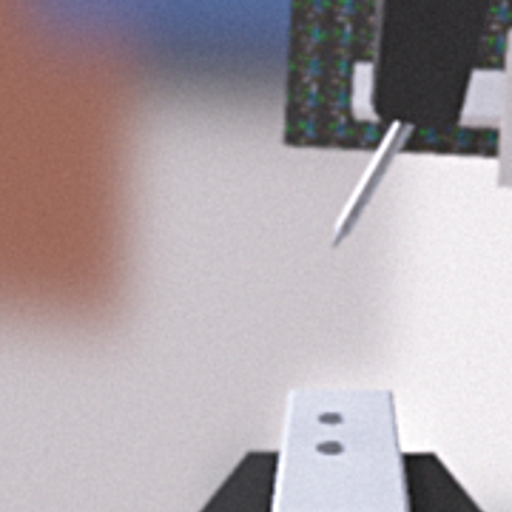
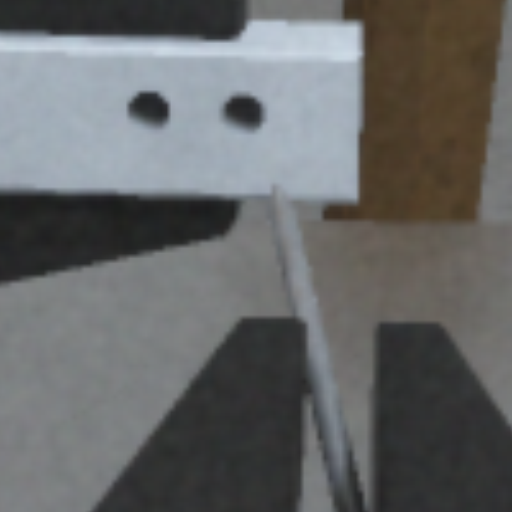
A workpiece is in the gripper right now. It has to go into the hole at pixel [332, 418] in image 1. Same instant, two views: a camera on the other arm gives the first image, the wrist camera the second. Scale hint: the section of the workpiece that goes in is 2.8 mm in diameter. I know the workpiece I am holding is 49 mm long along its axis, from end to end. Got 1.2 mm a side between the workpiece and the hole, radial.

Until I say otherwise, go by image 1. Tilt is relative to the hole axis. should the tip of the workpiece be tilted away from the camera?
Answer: yes
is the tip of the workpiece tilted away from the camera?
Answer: no
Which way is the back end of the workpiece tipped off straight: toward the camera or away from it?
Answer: The back end is tipped away from the camera.
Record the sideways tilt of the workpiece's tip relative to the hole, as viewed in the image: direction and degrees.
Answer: Left, 30°
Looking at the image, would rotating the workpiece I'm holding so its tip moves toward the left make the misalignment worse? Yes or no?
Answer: Yes
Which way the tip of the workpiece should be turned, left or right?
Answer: It should be turned to the right.
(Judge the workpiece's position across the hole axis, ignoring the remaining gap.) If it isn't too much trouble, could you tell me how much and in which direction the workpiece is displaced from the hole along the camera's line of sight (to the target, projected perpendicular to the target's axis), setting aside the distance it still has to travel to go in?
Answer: 5 mm away from the camera
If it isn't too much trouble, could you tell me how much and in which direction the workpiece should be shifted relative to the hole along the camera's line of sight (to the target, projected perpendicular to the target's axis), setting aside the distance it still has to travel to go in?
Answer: 5 mm toward the camera
